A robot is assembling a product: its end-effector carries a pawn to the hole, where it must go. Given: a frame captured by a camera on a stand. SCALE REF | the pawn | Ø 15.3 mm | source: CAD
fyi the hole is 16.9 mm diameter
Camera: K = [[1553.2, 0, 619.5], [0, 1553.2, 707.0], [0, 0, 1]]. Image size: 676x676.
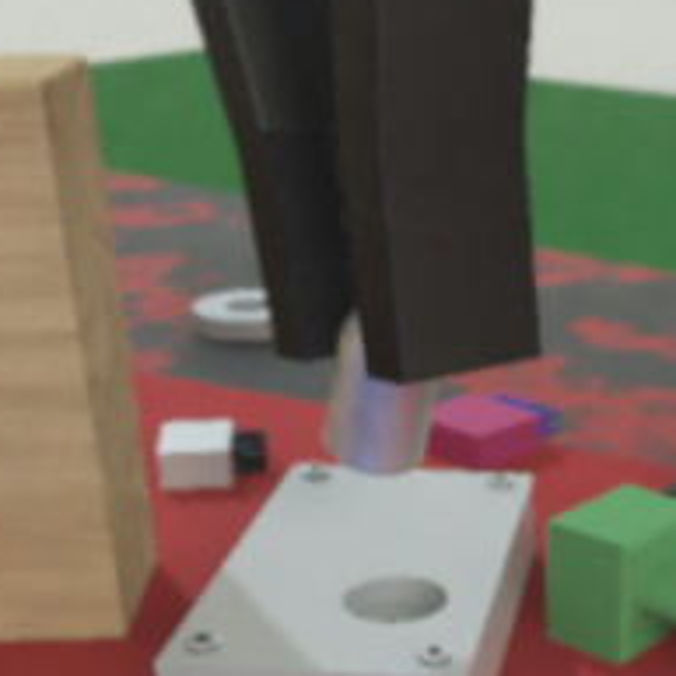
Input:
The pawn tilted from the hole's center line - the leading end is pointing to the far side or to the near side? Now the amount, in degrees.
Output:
14° to the far side
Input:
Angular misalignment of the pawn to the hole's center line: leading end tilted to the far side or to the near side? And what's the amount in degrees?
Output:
14° to the far side
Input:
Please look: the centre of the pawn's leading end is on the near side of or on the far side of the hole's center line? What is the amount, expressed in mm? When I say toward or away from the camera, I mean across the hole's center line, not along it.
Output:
4.1 mm to the far side
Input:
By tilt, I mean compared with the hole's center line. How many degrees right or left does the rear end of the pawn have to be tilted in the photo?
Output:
12° left.
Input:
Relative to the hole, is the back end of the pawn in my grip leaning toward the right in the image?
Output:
Yes
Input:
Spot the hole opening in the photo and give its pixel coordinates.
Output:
(395, 598)
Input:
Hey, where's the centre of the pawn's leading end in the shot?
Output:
(373, 449)
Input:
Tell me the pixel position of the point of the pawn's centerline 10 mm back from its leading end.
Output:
(383, 394)
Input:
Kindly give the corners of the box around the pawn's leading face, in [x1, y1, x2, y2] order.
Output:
[326, 422, 418, 476]
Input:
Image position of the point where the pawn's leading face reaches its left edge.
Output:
(326, 442)
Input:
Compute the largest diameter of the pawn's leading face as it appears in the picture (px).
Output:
94
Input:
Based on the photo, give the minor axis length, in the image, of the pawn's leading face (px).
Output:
52
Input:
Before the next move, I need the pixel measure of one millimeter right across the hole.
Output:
6.3
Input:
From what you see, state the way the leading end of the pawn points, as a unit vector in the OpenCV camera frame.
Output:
[-0.26, 0.72, 0.65]
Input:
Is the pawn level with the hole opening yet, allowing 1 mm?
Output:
No
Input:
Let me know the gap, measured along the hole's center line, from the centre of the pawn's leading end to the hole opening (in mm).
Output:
23.7
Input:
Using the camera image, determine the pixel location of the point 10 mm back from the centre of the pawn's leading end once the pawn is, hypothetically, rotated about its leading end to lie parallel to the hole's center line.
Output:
(369, 386)
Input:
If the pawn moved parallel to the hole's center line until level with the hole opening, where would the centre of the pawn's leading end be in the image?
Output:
(381, 588)
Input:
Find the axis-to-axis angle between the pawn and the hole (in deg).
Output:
18
